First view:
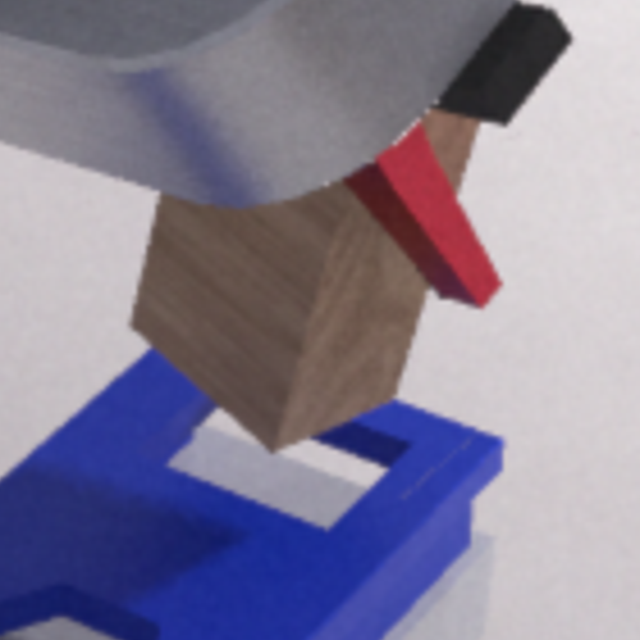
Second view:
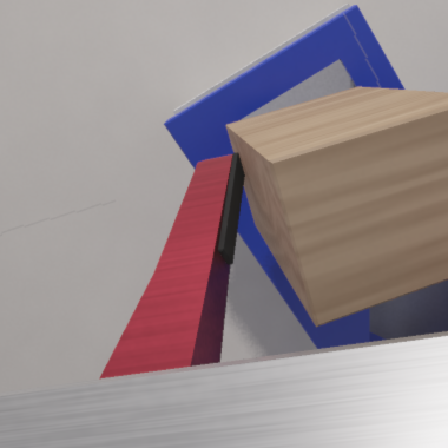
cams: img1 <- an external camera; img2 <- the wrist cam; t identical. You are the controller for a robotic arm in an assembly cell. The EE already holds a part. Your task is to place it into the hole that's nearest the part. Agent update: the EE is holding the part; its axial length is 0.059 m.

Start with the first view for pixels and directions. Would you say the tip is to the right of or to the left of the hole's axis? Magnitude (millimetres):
2.2 mm left
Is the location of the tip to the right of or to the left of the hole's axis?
left
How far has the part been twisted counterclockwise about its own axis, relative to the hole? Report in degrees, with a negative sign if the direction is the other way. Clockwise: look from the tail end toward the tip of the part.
-17
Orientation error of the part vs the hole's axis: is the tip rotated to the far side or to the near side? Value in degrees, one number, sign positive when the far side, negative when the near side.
5
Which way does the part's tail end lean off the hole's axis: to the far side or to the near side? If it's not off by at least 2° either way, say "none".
near side
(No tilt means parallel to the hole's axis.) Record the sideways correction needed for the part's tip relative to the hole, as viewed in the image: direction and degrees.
Right, 9°
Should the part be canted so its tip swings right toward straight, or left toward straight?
Right
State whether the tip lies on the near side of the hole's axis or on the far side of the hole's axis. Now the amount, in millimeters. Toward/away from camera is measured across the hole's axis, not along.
0.5 mm to the far side
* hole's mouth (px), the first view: (273, 448)
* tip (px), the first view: (260, 364)
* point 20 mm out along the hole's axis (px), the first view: (278, 328)
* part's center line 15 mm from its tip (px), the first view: (282, 280)
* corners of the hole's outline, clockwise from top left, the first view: (134, 452), (222, 372), (413, 443), (328, 529)
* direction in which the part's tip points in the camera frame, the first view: [-0.06, 0.76, 0.64]
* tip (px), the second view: (306, 155)
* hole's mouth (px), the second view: (310, 135)
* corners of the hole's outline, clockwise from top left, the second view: (228, 127), (340, 58), (389, 142), (281, 208)
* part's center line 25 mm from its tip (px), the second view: (335, 172)
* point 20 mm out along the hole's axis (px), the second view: (315, 154)
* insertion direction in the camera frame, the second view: [-0.09, -0.24, 0.97]
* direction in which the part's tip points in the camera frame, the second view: [-0.24, -0.13, 0.96]
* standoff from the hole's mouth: 13.6 mm
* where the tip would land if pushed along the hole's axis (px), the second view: (303, 142)
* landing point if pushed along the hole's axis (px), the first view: (256, 444)
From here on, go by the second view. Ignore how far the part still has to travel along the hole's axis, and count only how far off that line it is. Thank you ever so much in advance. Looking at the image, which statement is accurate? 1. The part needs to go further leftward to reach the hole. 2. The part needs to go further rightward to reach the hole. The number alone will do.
2
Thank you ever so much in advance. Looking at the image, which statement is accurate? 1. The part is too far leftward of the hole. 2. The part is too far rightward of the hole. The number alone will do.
1
